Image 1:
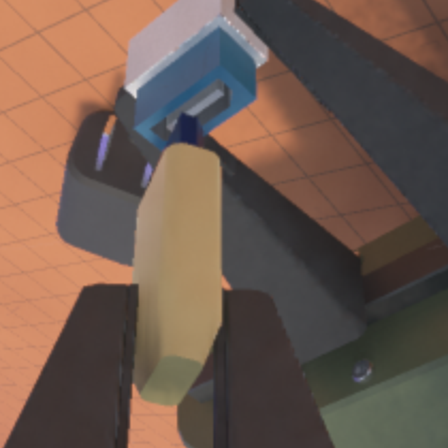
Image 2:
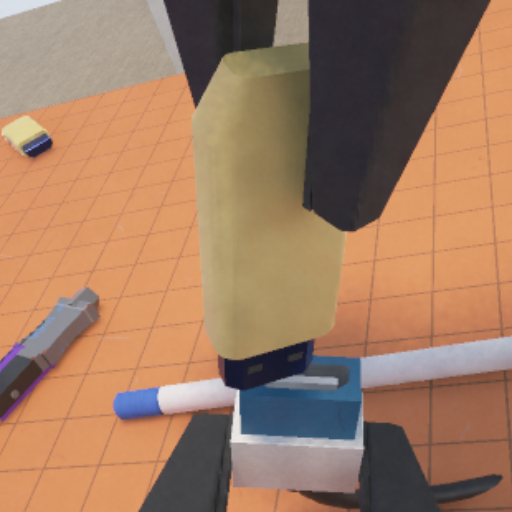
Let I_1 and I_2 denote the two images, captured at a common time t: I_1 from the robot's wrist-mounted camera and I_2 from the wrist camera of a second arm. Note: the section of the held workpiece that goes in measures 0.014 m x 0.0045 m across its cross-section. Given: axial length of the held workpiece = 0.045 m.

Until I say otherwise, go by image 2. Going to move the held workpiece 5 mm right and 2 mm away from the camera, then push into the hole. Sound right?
Not yet. Turn the held workpiece 27° clockwise, as seen from its rear end. Then make that move, and guide it straight in.
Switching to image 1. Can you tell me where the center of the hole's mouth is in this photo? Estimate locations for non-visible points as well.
(194, 114)
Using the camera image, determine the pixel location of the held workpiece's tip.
(179, 148)
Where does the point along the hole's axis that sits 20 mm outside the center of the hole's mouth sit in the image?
(192, 204)
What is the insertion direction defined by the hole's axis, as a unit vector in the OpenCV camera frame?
[0.04, -0.77, 0.64]
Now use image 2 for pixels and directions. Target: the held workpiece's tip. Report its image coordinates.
(268, 371)
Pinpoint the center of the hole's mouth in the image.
(301, 375)
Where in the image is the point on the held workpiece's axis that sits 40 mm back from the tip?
(278, 112)
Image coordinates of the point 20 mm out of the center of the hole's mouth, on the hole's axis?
(308, 275)
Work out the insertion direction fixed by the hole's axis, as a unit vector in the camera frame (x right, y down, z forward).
[-0.05, 0.62, 0.78]
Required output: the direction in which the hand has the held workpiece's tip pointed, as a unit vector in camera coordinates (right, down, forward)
[-0.07, 0.64, 0.77]
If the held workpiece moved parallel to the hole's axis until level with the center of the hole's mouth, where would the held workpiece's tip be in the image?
(268, 383)
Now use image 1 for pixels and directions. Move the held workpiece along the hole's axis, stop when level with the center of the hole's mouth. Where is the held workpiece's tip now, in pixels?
(179, 137)
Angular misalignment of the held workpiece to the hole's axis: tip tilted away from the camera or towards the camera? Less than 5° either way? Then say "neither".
neither
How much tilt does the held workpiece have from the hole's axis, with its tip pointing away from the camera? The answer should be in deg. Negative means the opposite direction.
1
